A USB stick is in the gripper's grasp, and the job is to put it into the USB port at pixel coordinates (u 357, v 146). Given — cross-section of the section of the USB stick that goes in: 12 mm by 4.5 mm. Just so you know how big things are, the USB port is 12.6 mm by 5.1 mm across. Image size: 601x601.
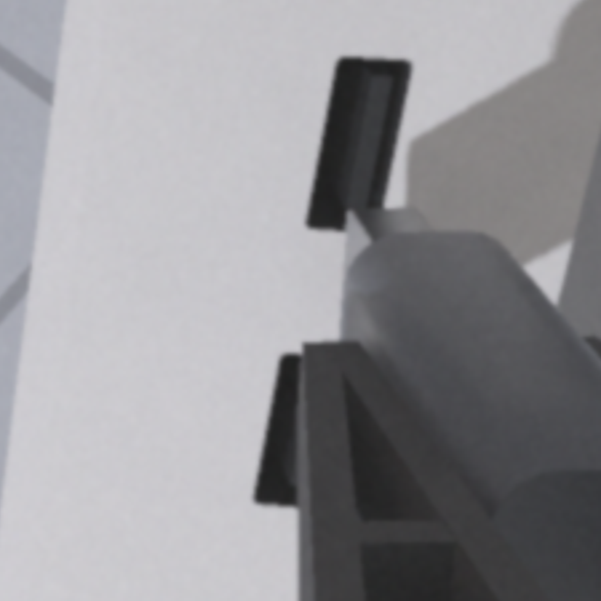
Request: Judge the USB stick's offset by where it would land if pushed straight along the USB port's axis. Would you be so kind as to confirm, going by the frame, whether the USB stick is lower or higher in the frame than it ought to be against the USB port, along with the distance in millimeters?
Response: Lower, 8.4 mm
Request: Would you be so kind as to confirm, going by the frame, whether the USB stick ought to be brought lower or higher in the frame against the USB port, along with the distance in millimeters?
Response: Higher, 8.4 mm
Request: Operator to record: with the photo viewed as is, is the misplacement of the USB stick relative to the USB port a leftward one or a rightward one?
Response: Rightward
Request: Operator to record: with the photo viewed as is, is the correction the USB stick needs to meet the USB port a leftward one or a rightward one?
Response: Leftward
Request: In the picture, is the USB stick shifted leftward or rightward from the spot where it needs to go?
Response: It's shifted rightward.
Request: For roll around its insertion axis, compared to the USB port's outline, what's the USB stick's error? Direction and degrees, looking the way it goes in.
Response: Counterclockwise 6°
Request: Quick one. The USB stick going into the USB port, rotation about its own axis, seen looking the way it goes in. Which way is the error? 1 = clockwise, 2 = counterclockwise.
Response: 2
